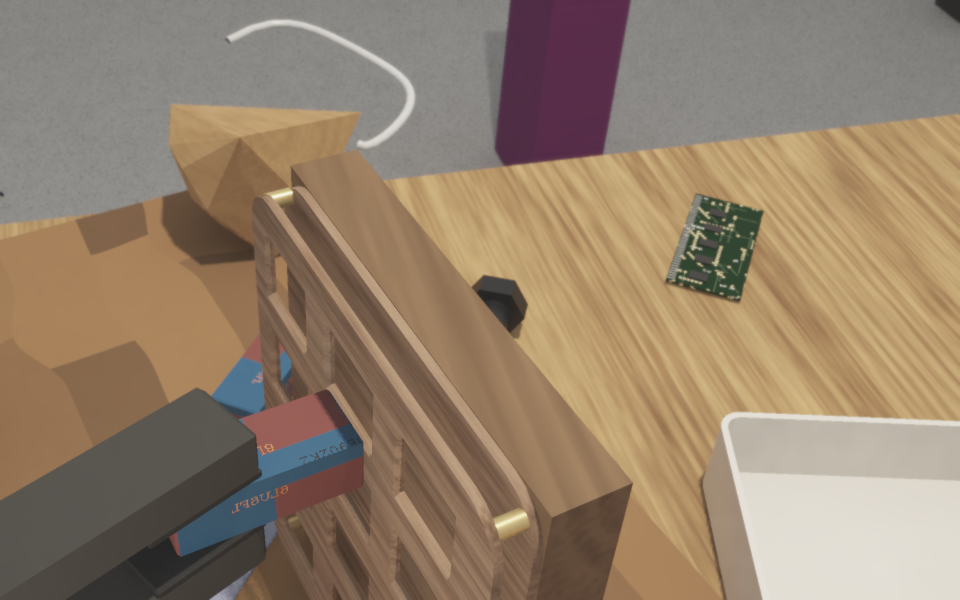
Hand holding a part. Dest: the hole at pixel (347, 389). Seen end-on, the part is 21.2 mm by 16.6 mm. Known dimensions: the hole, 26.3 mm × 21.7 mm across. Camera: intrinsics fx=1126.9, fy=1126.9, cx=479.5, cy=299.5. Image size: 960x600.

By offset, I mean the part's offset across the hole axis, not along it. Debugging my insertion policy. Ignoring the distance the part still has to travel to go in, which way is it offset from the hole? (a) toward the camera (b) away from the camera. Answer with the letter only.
b
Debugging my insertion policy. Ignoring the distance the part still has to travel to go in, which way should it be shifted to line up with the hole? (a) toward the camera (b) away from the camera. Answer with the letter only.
a
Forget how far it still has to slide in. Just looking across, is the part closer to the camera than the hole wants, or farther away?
farther away
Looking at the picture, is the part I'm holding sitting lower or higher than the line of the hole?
lower
